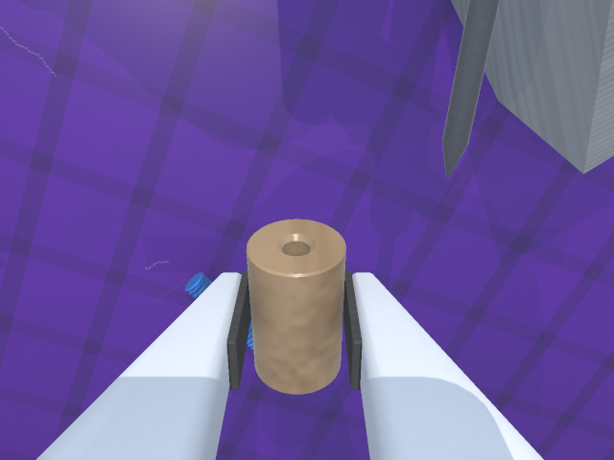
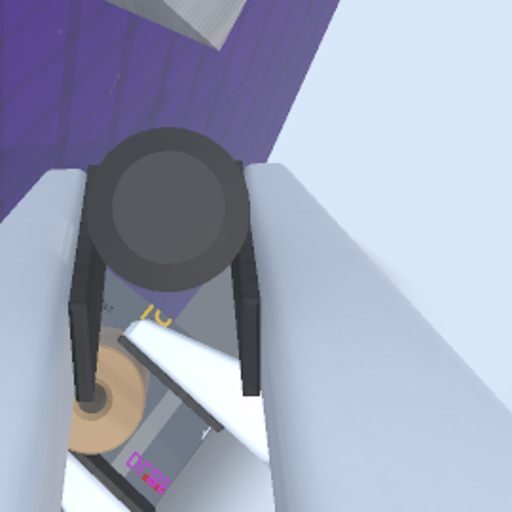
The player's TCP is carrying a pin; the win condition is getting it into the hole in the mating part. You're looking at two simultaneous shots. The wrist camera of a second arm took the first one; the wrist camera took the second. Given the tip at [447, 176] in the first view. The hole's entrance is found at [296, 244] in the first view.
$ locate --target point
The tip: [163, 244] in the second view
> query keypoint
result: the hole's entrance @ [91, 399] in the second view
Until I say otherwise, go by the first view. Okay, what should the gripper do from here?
Tilt the pin's back end 2.7° left, pivoting on its tip. Shift the pin 26 mm left and 11 mm closer to the camera. Then guide it straight in.
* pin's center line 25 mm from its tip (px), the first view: [477, 35]
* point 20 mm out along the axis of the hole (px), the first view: [294, 142]
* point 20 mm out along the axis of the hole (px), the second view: [80, 421]
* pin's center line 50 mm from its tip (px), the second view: [165, 232]
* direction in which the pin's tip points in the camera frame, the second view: [-0.03, 0.18, 0.98]
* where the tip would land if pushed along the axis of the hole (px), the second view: [164, 242]
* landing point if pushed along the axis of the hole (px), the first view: [440, 221]
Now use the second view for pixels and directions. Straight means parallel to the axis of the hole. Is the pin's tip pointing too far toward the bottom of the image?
Yes
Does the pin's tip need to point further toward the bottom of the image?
No
